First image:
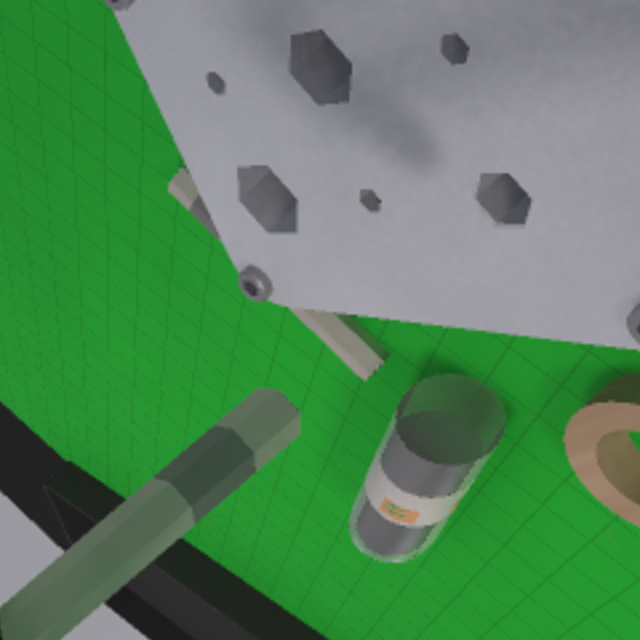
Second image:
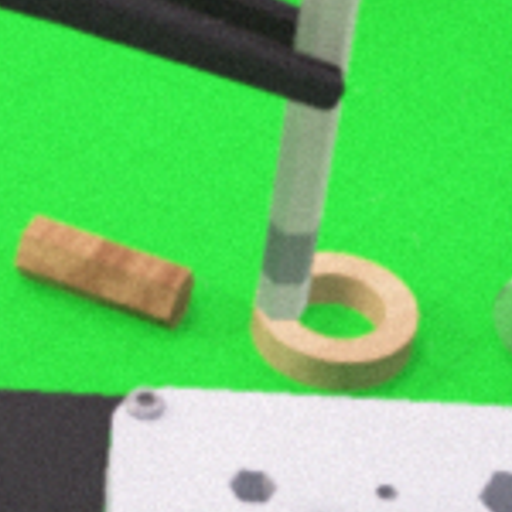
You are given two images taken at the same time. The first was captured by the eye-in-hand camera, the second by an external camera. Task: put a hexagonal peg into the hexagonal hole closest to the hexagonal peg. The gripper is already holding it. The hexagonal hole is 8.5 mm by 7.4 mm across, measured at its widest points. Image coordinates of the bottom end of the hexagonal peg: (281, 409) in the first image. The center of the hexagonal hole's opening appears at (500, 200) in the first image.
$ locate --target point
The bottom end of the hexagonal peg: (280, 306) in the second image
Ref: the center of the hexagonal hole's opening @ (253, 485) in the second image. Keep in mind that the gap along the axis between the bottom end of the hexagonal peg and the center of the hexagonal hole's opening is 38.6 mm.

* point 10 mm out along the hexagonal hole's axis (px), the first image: (443, 252)
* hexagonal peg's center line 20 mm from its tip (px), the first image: (162, 510)
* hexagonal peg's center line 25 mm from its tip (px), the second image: (300, 183)
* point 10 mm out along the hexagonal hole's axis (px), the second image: (259, 442)
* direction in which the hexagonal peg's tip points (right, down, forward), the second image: [-0.08, 0.75, 0.65]
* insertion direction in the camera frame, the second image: [-0.08, 0.78, 0.62]
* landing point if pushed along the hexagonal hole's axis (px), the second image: (253, 480)
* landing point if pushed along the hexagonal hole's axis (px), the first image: (502, 207)

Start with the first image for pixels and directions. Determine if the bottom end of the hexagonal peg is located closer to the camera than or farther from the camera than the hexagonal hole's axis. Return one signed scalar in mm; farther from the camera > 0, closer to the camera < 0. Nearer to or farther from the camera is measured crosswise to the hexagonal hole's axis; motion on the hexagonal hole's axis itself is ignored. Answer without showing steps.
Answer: 0.6

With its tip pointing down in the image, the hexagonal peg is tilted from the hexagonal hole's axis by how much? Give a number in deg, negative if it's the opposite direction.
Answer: 2

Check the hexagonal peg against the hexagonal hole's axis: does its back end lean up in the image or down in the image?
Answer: up

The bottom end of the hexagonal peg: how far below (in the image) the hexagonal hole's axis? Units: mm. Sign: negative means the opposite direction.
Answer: 0.7

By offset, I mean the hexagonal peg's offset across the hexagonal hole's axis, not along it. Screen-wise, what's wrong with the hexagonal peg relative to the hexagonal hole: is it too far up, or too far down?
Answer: It's too far down on the screen.

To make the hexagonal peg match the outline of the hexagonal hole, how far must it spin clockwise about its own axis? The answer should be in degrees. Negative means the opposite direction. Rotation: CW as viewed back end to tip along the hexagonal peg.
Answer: 5
